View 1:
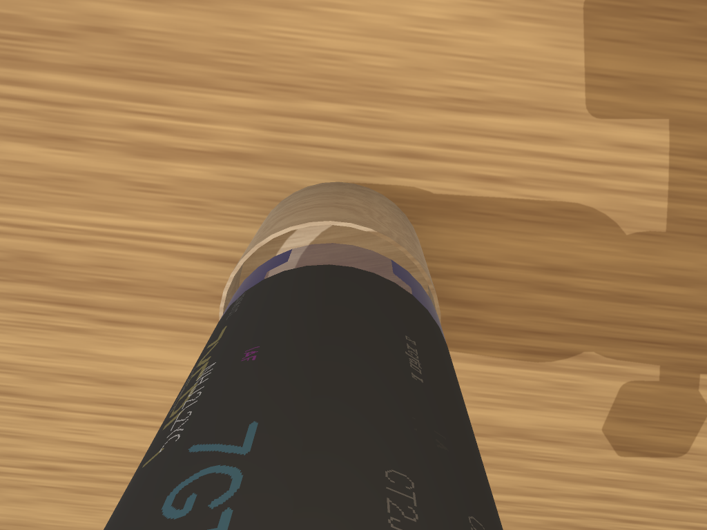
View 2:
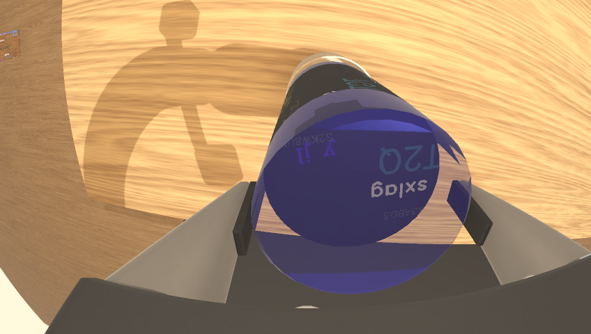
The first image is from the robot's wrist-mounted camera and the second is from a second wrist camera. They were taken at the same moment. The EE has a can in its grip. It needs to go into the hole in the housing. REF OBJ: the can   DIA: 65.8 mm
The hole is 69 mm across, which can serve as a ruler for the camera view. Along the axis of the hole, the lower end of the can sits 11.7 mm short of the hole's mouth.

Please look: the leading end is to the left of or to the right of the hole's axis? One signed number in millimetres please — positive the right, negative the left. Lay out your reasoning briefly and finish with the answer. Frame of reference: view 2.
Leading end at [331, 106], hole at [331, 102]
Gap along the axis ≈ 11.7 mm
Pushed straight in, it lands at [329, 102]
Its miss has a component of 1.8 px to the left
Scale that way ≈ 1.31 px/mm
Offset = 1.8 / 1.31 = 1.4 mm
Answer: -1.4
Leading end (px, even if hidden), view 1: [332, 344]
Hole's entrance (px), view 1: [329, 328]
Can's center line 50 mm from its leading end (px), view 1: [320, 453]
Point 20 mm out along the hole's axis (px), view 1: [326, 359]
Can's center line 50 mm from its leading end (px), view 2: [338, 129]
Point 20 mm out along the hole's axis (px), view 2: [334, 109]
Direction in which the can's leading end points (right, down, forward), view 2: [0.04, -0.46, 0.89]
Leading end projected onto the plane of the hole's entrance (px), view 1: [334, 327]
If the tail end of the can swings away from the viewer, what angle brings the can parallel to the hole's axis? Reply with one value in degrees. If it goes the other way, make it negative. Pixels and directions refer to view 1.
0
